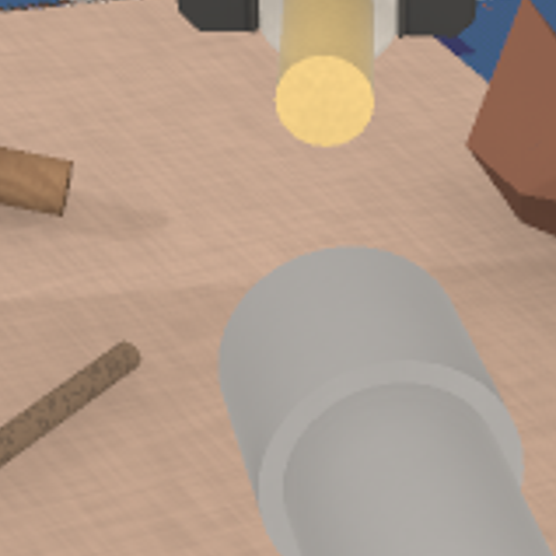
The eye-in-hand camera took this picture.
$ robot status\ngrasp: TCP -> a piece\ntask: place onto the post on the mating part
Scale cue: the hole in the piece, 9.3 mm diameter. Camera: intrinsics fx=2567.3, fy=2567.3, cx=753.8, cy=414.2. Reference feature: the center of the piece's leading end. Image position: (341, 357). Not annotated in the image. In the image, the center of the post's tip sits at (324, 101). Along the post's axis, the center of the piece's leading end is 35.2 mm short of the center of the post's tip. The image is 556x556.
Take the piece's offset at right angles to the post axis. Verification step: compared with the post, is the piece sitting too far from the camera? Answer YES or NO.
YES

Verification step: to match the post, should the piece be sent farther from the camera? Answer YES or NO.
NO

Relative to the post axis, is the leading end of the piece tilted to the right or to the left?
left

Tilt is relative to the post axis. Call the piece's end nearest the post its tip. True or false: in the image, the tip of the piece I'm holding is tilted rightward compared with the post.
False

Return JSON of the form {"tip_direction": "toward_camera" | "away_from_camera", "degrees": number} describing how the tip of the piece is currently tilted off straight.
{"tip_direction": "away_from_camera", "degrees": 2}

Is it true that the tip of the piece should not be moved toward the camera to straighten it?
No

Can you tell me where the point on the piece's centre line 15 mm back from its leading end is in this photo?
(379, 448)

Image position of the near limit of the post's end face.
(325, 55)

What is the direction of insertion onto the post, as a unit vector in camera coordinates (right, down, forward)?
[-0.13, -0.49, 0.86]

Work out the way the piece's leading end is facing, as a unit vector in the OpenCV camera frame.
[-0.32, -0.46, 0.83]

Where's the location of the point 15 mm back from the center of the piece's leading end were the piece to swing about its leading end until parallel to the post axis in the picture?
(339, 454)

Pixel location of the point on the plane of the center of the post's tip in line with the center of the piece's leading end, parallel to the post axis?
(345, 172)
